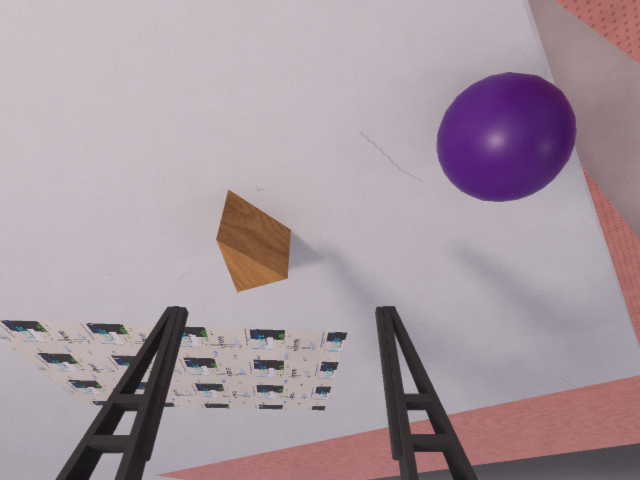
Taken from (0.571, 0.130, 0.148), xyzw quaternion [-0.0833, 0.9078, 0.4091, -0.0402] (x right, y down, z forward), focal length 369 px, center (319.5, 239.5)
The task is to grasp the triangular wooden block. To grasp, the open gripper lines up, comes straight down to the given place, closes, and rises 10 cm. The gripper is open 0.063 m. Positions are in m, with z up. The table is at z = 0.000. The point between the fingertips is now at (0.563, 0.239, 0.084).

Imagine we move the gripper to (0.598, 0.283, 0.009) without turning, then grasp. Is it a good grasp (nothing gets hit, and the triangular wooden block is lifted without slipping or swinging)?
Yes.

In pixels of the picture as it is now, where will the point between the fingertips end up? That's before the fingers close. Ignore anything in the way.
(217, 224)

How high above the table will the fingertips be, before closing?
0.009 m
